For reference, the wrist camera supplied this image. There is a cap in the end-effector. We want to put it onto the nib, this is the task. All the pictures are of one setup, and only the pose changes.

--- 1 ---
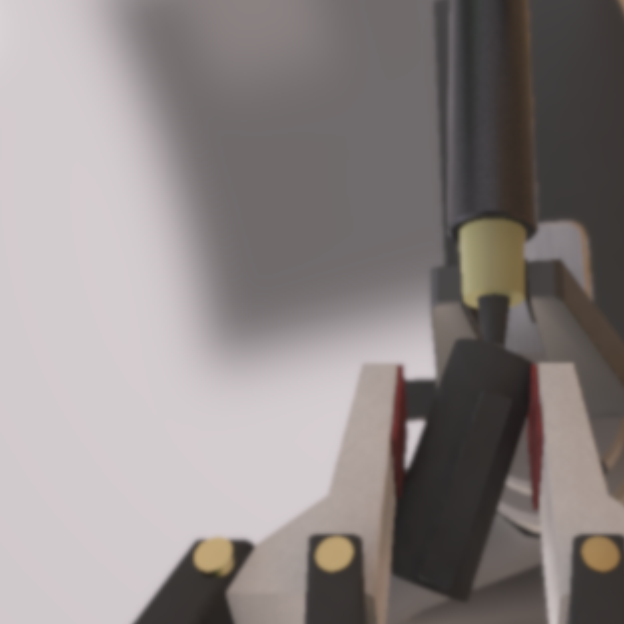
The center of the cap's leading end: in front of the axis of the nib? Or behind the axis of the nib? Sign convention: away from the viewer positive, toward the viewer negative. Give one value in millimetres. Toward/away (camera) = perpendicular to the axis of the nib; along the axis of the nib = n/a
-11.3
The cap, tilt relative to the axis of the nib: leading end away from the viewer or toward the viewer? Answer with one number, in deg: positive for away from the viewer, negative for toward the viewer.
-3
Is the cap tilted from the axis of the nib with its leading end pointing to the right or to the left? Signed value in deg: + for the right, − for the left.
20
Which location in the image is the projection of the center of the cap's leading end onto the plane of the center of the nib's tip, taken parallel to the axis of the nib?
(497, 328)

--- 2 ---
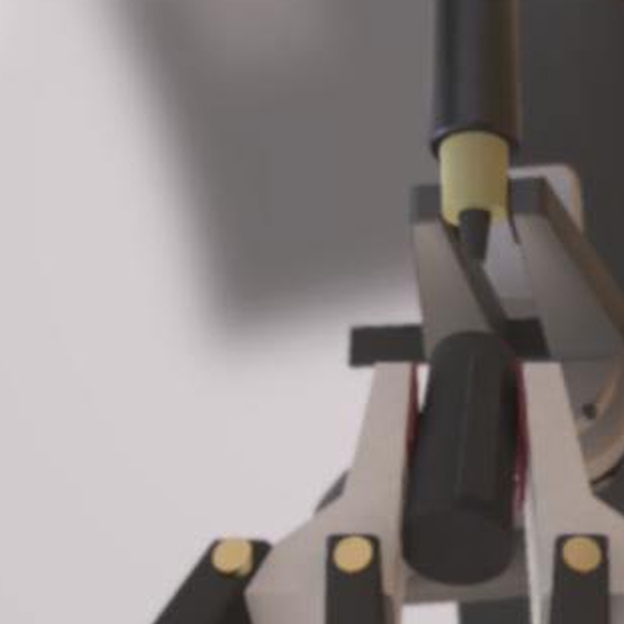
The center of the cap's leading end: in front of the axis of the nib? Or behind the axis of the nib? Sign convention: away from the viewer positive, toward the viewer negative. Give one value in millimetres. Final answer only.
5.4
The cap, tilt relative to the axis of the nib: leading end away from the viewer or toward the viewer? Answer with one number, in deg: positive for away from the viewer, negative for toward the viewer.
35
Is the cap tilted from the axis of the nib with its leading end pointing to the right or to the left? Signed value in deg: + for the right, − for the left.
4
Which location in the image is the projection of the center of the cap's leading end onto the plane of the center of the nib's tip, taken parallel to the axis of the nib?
(473, 271)

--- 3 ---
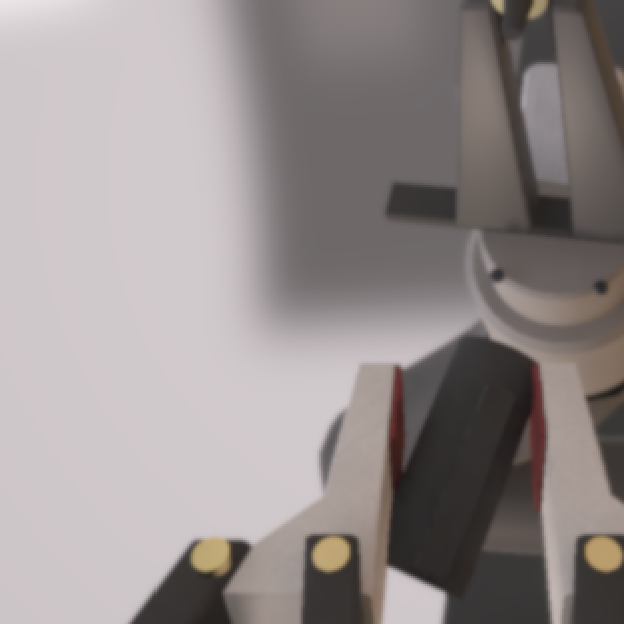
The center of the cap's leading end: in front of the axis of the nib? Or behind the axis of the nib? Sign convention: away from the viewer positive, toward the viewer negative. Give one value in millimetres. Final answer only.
7.5
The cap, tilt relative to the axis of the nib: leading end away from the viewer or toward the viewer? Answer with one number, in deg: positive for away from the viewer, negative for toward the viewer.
0
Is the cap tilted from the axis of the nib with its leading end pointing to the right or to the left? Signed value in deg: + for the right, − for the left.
12
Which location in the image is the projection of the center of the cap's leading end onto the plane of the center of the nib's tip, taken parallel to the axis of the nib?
(552, 64)

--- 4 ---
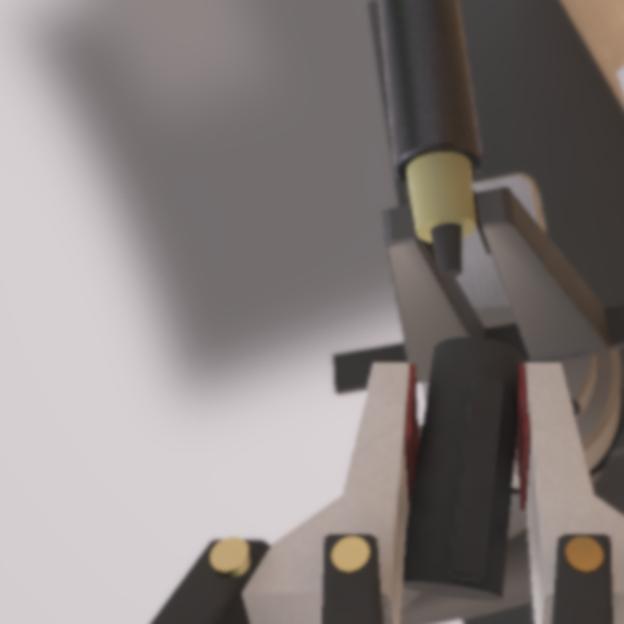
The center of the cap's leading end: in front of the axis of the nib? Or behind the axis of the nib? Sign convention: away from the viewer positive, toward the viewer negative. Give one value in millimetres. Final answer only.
-6.6
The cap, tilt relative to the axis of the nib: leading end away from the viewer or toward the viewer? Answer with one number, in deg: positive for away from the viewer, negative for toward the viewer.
6
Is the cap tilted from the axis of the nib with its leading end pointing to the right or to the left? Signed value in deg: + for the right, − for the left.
14
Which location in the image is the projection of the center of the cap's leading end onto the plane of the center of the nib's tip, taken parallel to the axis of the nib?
(465, 259)

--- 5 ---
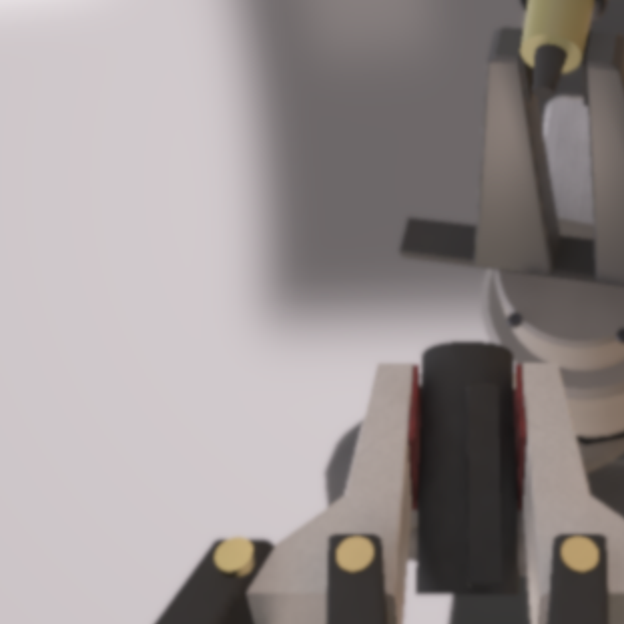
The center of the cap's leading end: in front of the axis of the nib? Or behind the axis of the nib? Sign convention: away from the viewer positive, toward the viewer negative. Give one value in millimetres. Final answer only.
11.1
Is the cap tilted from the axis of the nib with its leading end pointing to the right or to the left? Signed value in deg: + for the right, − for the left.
-12
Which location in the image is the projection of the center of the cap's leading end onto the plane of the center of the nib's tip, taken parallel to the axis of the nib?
(517, 120)

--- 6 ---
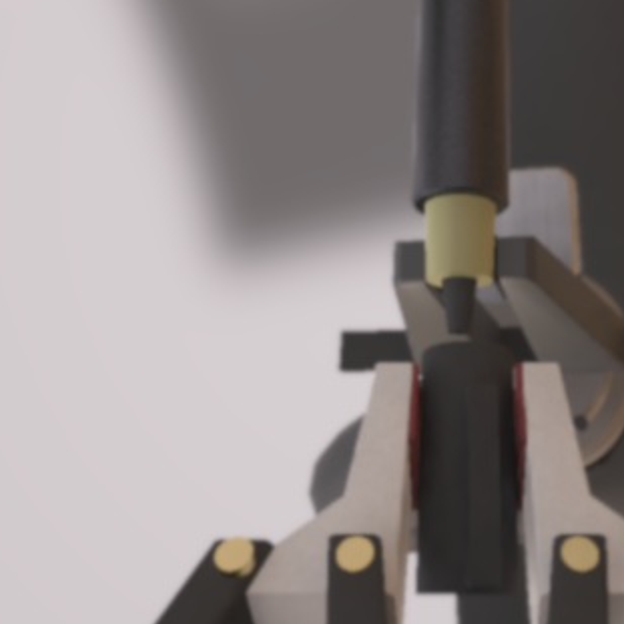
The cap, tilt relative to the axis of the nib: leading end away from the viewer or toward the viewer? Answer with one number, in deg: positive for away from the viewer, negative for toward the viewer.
7
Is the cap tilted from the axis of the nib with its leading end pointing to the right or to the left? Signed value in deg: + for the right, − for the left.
0
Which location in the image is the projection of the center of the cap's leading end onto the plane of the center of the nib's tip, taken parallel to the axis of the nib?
(467, 332)

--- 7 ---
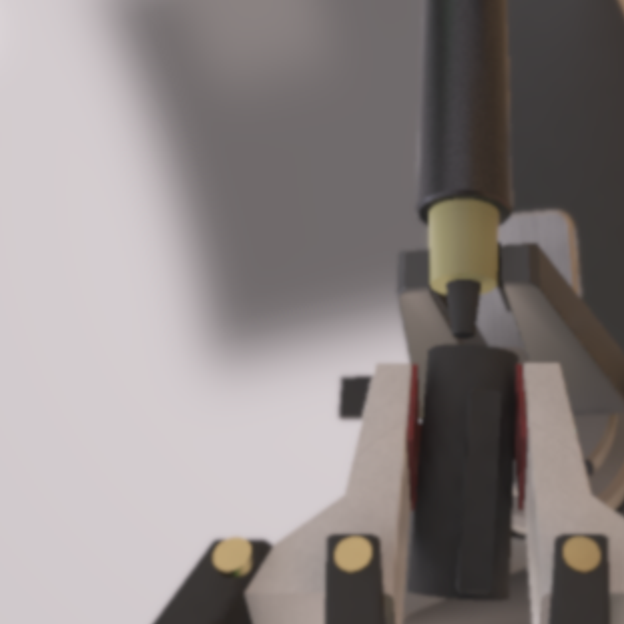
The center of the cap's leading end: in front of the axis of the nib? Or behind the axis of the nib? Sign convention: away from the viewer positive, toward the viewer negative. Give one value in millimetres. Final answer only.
-0.2
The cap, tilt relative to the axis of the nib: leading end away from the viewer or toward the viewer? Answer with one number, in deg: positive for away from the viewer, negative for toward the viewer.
-5
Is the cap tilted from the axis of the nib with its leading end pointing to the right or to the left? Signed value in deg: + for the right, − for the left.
4
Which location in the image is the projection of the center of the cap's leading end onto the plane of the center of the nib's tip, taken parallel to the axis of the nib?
(473, 335)

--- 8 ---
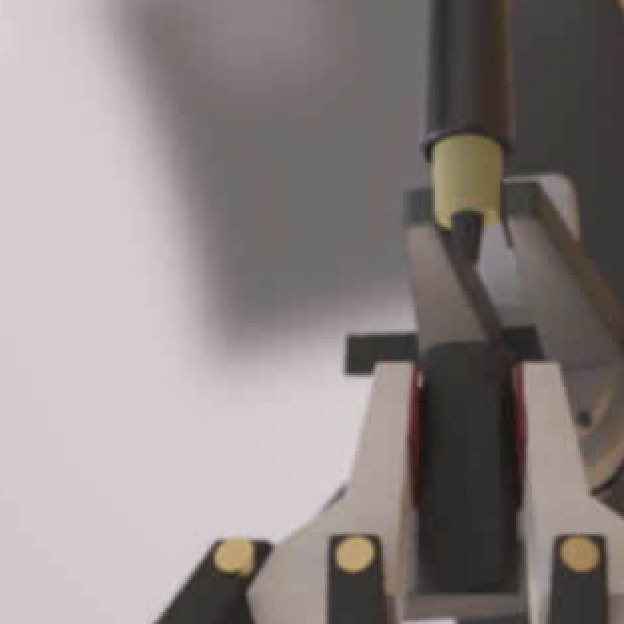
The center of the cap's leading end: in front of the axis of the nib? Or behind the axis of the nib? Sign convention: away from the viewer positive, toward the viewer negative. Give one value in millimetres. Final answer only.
0.0
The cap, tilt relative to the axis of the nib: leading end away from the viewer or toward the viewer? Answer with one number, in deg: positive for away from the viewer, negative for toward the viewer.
0
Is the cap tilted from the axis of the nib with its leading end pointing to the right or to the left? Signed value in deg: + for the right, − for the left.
0
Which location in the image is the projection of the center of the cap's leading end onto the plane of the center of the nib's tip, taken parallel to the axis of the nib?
(467, 263)
